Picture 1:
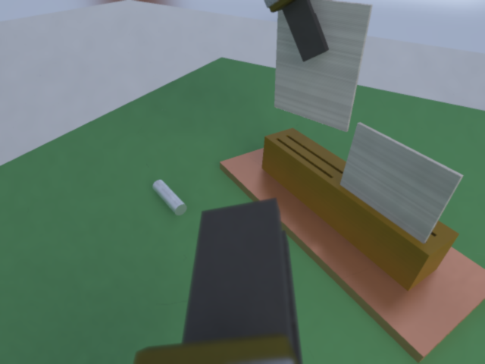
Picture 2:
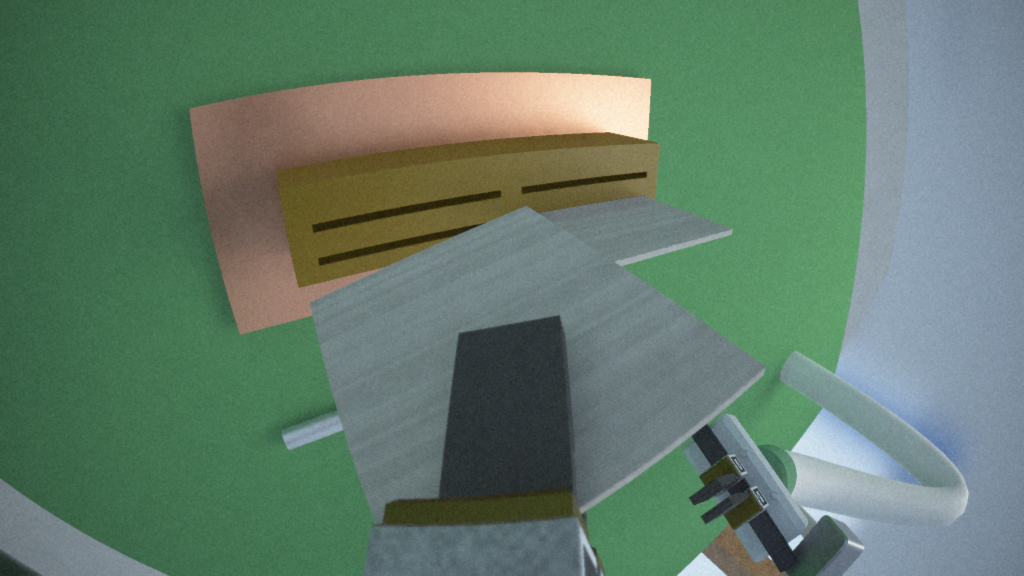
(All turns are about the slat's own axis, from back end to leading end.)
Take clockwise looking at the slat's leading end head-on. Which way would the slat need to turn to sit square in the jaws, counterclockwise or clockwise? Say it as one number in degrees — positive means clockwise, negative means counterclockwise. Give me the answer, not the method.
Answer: 6.0
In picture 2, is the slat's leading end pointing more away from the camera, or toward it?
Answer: Away
